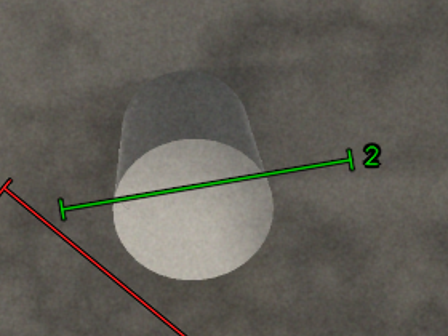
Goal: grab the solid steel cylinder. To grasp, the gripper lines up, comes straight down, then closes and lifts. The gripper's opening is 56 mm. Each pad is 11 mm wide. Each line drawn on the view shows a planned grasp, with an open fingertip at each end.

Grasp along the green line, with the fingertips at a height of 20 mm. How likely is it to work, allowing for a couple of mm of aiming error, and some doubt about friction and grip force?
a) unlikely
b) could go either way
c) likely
c
